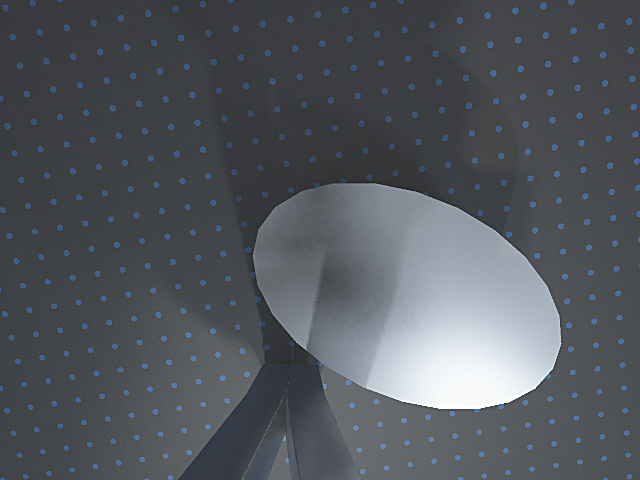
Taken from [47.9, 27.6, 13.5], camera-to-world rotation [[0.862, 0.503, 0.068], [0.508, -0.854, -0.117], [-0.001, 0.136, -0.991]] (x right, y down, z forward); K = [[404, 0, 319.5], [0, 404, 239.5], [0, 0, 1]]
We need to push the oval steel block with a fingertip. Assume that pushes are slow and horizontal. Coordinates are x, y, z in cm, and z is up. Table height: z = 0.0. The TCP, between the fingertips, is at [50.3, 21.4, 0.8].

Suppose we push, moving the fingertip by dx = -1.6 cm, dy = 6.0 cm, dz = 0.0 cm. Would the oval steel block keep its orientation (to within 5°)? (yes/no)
no

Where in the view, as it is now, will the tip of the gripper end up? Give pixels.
[339, 203]

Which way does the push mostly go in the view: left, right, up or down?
up

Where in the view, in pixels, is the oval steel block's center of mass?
[393, 279]

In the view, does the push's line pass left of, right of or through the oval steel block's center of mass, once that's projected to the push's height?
Left of it

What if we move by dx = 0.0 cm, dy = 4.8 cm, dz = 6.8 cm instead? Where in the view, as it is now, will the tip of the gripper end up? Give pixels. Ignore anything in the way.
[411, 344]

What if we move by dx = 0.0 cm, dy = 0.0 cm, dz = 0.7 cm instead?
[288, 393]

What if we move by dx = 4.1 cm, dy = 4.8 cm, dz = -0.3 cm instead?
[468, 319]

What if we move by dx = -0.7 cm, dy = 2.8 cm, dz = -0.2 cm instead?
[313, 299]
